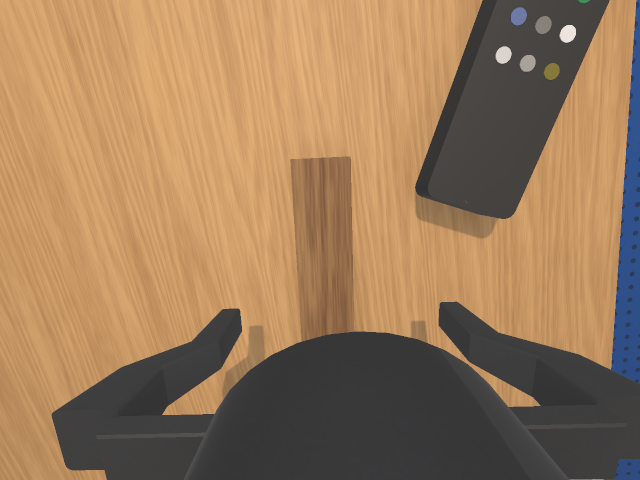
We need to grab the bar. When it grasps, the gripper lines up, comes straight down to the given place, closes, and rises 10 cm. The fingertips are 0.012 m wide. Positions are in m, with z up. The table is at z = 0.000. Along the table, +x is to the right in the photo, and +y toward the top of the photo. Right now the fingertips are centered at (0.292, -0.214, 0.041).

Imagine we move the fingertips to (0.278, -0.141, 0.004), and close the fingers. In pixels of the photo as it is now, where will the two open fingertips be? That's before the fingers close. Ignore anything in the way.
(229, 165) and (396, 158)

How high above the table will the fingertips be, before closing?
0.004 m

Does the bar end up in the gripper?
Yes.

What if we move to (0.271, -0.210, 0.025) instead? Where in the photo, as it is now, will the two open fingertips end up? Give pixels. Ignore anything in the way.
(210, 296) and (386, 291)

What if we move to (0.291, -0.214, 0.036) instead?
(243, 314) and (433, 308)

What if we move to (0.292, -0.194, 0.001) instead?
(259, 256) and (413, 251)

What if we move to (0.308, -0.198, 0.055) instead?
(267, 300) and (497, 293)

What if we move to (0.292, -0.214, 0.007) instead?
(258, 291) and (413, 286)

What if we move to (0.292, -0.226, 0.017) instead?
(255, 319) and (418, 314)
